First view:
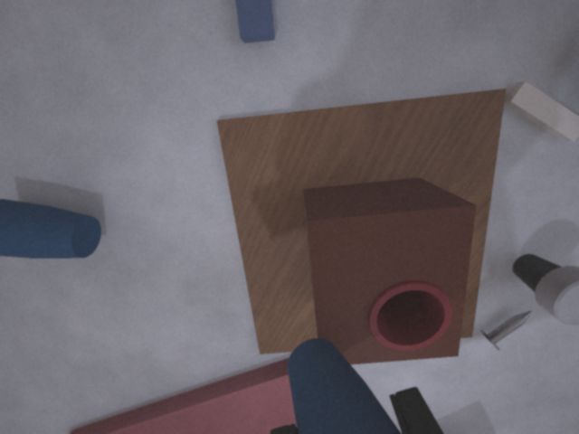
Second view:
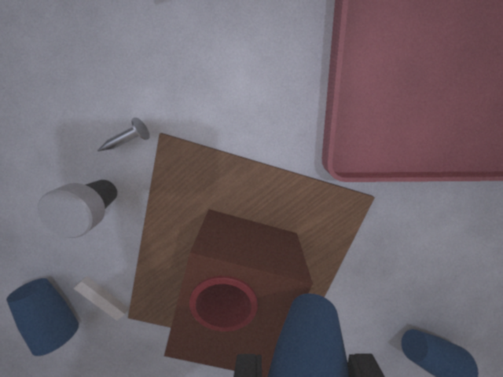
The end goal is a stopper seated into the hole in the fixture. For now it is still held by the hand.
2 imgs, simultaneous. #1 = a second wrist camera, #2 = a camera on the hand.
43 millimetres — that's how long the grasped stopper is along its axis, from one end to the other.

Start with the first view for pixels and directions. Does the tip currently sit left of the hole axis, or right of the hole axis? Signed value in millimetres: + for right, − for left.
-42
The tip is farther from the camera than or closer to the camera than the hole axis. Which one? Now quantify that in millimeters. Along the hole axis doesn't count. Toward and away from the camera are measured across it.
5 mm farther
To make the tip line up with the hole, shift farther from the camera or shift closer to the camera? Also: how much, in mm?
5 mm closer
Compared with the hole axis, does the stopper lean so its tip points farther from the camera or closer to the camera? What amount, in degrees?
0 degrees
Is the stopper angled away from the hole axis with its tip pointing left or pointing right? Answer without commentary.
Left
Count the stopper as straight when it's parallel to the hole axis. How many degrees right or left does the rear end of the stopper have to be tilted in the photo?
17° left.
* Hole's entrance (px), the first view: (410, 318)
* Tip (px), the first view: (312, 361)
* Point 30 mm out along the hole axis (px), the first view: (450, 388)
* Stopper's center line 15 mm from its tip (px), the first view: (326, 392)
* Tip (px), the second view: (313, 312)
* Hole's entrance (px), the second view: (223, 306)
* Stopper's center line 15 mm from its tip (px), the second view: (311, 341)
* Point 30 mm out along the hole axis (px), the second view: (213, 372)
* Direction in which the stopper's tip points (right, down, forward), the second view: [0.28, -0.29, 0.91]
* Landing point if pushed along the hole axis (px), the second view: (311, 305)
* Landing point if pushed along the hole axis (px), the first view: (312, 352)
